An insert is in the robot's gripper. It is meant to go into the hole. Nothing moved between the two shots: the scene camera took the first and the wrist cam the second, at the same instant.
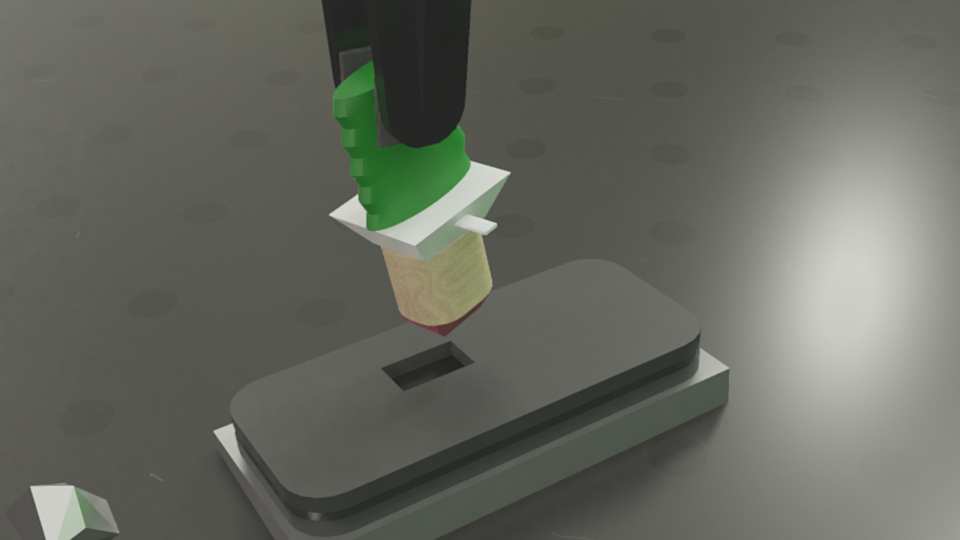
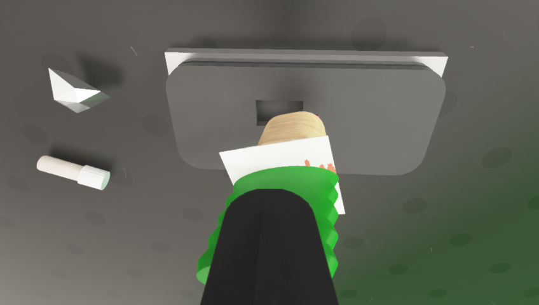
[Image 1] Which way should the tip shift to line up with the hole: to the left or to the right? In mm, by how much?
7.4 mm left

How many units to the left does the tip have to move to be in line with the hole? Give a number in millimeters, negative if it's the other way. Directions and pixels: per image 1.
7.4

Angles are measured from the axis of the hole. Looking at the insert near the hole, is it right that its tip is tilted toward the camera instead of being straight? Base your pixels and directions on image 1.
No

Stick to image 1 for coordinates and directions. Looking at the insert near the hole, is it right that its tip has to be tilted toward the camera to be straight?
Yes

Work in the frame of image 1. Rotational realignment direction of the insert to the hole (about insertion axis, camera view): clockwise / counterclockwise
clockwise

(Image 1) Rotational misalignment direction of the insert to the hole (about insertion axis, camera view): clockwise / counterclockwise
counterclockwise

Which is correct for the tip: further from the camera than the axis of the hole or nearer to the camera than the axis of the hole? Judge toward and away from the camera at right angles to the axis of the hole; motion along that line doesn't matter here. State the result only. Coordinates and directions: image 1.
Further

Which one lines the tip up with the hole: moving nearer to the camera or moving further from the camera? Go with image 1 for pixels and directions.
Nearer

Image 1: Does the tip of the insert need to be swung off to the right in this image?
No.

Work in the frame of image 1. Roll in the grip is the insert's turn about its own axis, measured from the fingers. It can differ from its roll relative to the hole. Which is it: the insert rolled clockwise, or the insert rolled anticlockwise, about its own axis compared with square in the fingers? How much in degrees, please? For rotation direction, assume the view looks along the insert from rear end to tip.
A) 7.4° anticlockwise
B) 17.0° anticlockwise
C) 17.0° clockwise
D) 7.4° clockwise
B
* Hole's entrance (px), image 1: (427, 365)
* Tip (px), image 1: (451, 317)
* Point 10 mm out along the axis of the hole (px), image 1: (424, 333)
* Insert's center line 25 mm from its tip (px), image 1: (431, 238)
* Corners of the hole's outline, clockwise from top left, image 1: (380, 368), (450, 340), (475, 362), (403, 391)
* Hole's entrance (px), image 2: (279, 113)
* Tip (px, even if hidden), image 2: (297, 127)
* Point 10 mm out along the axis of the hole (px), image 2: (278, 123)
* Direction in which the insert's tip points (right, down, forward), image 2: [0.20, -0.54, 0.82]
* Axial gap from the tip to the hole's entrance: 12.0 mm
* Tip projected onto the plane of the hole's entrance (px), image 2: (296, 114)
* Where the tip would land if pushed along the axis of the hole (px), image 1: (455, 355)
